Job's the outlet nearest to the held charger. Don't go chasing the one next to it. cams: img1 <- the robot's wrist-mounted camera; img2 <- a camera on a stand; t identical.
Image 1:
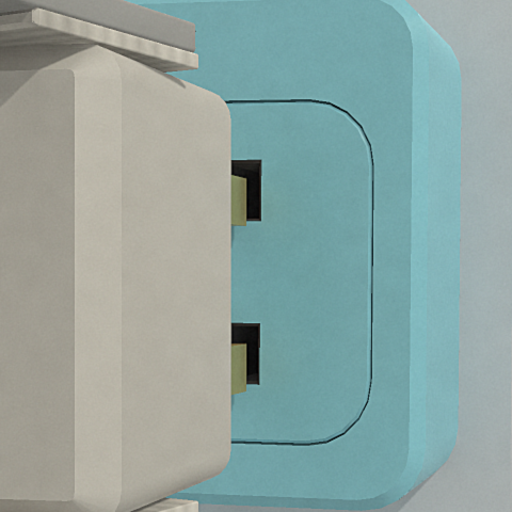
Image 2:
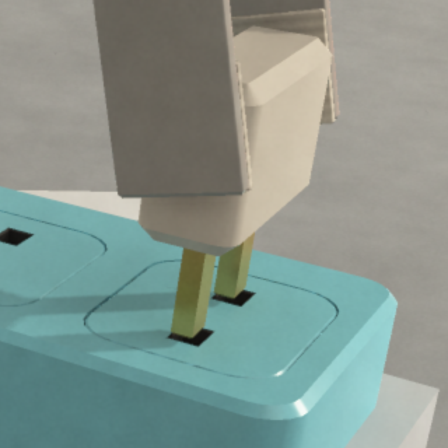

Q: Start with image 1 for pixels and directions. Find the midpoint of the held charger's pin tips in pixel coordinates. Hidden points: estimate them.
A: [233, 285]
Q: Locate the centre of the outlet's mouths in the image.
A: [239, 272]
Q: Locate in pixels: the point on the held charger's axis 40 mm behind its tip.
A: [66, 285]
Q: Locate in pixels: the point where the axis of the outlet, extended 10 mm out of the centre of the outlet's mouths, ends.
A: [207, 271]
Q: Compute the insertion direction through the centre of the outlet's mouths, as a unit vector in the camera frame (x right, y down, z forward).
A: [0.15, 0.00, 0.99]
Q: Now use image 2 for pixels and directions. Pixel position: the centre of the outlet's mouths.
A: [212, 314]
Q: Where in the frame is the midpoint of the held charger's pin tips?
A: [208, 311]
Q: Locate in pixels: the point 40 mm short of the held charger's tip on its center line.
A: [242, 101]
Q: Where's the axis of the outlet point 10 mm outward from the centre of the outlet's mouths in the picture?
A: [220, 264]
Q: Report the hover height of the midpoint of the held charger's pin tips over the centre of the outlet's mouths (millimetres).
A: 1.3 mm
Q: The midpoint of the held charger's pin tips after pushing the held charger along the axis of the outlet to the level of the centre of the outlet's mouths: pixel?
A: [207, 317]
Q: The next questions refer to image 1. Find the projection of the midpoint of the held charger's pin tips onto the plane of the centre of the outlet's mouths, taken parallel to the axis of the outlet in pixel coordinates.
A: [237, 285]
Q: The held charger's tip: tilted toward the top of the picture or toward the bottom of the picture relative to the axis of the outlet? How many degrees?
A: 0°
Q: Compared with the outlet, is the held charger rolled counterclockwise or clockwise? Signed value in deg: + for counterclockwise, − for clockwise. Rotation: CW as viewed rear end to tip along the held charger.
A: 1
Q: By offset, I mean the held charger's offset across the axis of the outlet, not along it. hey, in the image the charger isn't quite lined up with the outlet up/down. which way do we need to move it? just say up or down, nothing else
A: up
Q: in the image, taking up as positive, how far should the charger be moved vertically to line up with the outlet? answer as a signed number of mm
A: +1.8 mm
